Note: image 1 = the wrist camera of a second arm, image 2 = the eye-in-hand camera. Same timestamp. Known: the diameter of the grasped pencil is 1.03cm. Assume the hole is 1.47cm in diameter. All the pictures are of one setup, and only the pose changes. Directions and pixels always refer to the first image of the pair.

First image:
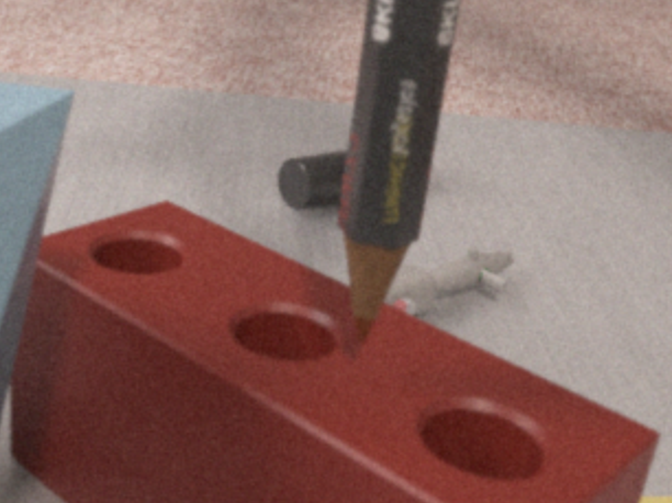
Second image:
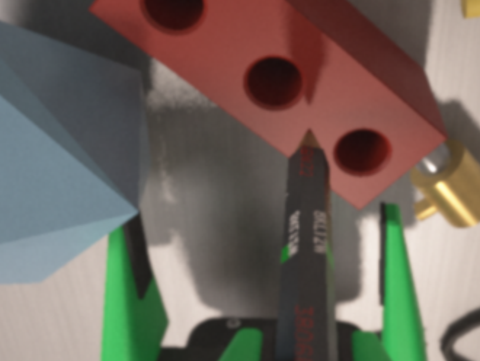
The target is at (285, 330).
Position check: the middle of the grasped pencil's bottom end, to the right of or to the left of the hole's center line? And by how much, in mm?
10.3 mm right
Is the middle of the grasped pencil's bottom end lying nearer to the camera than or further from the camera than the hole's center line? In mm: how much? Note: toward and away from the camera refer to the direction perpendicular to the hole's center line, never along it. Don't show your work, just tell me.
9.5 mm nearer
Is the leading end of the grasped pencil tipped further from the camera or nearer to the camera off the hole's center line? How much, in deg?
1.1° nearer

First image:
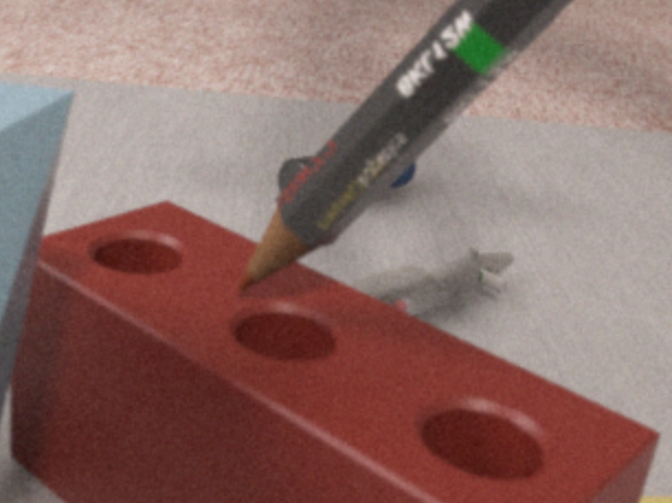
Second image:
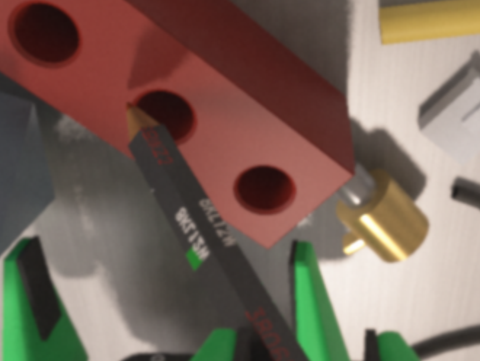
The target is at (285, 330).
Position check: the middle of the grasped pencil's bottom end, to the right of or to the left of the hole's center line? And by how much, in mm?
7.2 mm left
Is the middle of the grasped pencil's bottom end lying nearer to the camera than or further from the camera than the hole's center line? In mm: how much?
5.6 mm further
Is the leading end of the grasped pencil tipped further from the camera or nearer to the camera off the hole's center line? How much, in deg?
10.6° further
